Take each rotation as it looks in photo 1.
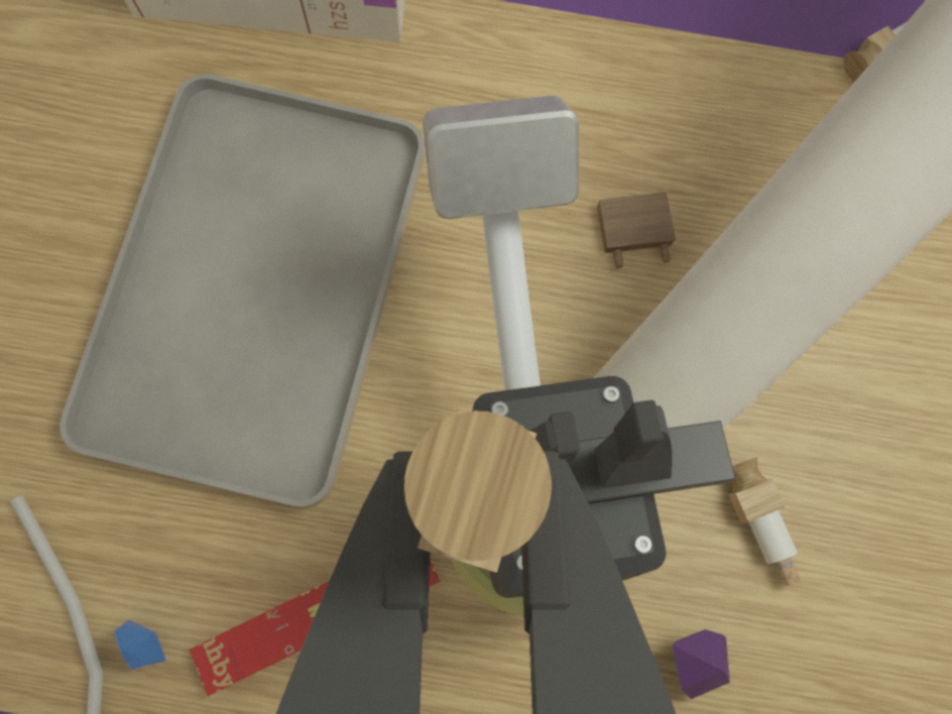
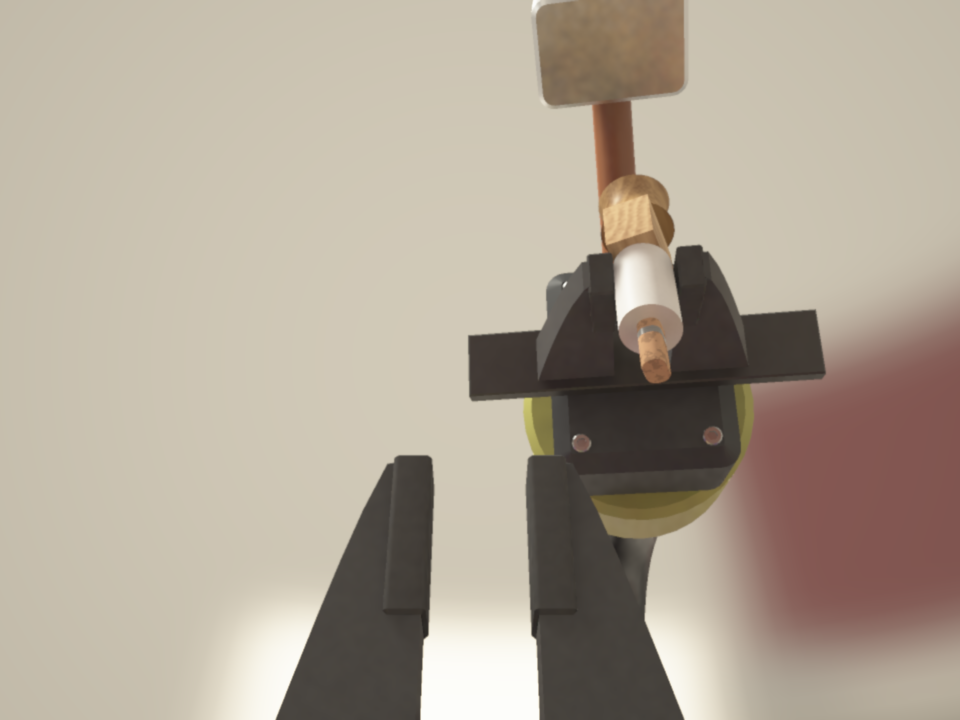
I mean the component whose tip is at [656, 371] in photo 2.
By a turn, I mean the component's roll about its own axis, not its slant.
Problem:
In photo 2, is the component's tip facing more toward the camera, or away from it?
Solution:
Toward

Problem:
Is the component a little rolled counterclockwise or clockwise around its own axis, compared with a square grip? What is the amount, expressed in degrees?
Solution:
16.7° clockwise
